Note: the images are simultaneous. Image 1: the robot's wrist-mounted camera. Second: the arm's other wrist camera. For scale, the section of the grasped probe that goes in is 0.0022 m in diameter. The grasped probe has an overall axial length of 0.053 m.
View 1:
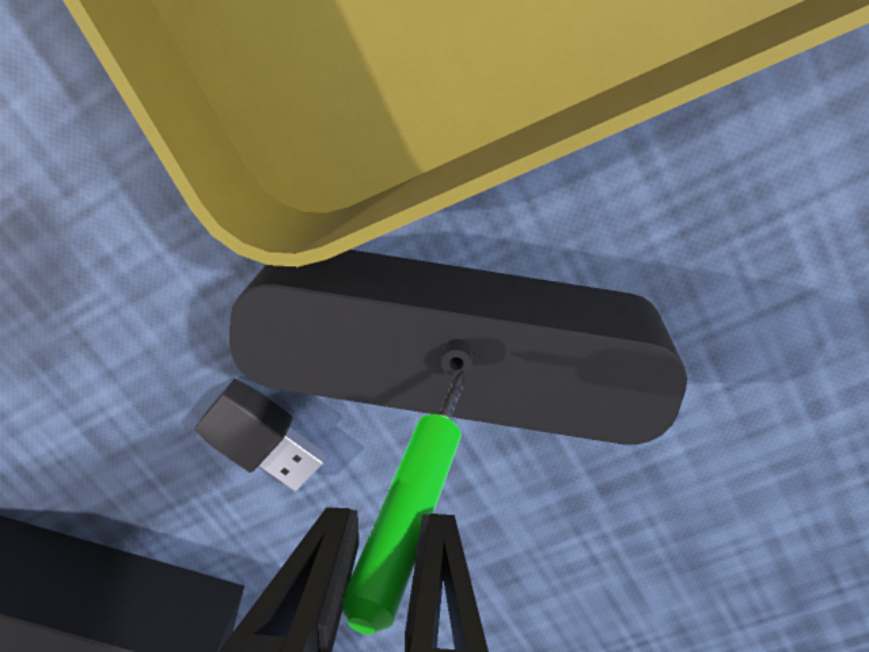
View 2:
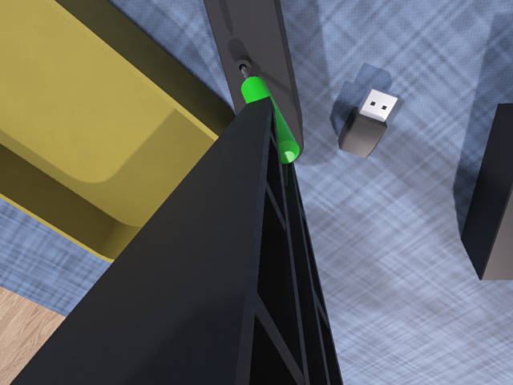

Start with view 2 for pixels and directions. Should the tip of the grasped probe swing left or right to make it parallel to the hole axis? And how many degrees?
Right, 19 degrees
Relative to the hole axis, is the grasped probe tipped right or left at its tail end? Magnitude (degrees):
Right, 19 degrees
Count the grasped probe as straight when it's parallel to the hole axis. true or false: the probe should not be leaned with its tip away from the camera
false
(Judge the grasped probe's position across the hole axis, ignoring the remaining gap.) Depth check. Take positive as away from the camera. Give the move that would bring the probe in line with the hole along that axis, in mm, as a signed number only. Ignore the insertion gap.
+1.4
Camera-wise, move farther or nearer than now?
Farther
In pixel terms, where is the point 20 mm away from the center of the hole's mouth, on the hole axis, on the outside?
[237, 90]
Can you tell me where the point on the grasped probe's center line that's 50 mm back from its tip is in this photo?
[284, 151]
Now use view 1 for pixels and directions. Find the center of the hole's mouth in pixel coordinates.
[456, 363]
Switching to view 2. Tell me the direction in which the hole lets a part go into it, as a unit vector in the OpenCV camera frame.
[0.06, -0.59, 0.80]
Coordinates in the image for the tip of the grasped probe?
[242, 65]
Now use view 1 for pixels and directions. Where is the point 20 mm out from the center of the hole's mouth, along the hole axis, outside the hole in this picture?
[449, 420]
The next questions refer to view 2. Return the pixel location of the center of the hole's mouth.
[243, 67]
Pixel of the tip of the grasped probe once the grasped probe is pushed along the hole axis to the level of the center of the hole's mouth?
[242, 63]
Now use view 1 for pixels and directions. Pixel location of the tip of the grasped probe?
[463, 370]
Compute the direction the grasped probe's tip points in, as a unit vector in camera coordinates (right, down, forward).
[0.29, -0.61, 0.73]
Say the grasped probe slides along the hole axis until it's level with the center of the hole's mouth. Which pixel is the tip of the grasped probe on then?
[463, 366]
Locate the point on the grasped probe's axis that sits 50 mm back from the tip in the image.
[368, 608]
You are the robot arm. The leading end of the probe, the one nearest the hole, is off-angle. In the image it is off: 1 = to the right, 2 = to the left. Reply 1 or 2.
1
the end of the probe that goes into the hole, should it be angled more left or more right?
left
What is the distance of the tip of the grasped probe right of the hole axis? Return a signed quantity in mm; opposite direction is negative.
1.4
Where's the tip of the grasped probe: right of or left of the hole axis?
Right
